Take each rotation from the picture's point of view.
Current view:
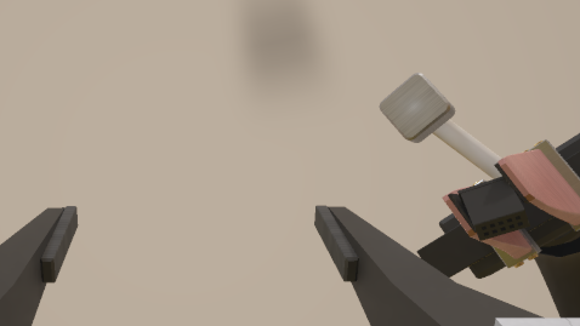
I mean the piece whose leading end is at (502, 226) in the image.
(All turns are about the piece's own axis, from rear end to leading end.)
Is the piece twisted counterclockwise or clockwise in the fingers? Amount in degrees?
18° clockwise

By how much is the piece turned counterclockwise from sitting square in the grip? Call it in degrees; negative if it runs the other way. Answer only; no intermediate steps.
-18
